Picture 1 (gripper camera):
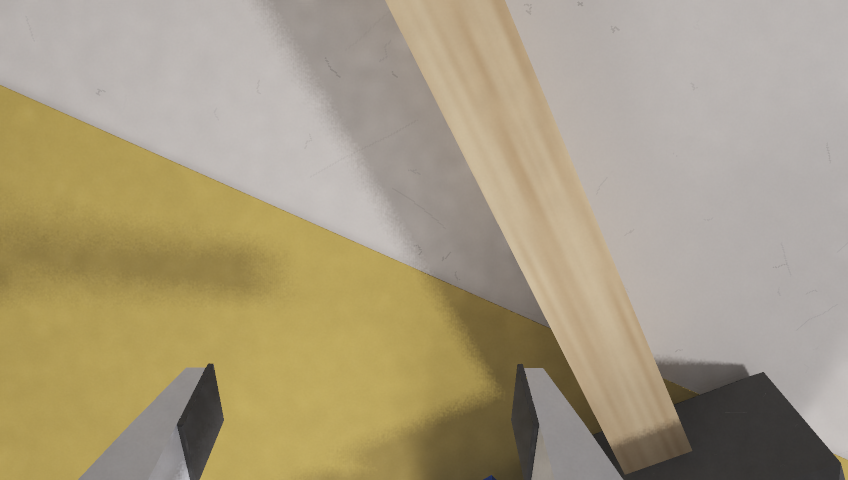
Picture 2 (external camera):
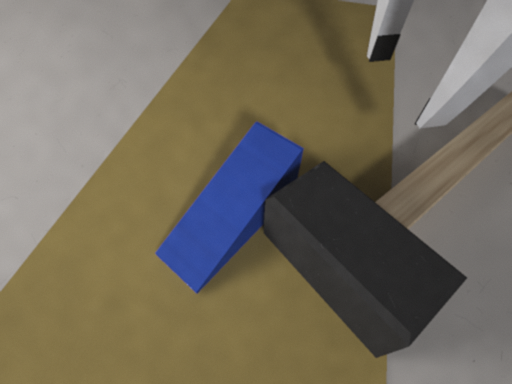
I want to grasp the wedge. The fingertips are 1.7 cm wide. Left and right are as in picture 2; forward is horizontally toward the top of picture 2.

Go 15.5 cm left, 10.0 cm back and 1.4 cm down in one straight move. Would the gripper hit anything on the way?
Yes.
